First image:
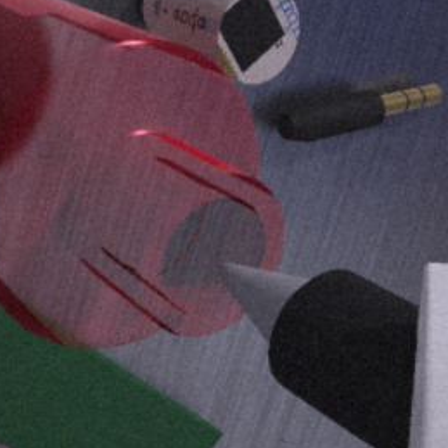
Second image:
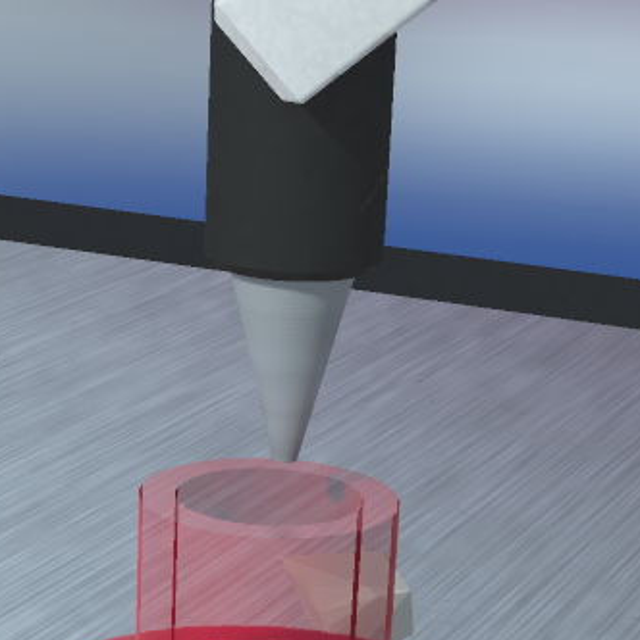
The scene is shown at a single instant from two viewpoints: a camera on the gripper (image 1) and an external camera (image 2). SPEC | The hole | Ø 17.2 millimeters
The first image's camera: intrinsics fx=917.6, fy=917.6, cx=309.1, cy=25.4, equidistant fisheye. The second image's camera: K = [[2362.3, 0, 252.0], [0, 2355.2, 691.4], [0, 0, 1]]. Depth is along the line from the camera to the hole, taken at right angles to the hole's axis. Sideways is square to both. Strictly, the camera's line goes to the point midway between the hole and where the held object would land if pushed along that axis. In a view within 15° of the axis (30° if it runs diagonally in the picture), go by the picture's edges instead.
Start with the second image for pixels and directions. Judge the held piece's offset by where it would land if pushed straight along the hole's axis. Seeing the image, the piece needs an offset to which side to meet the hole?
The left
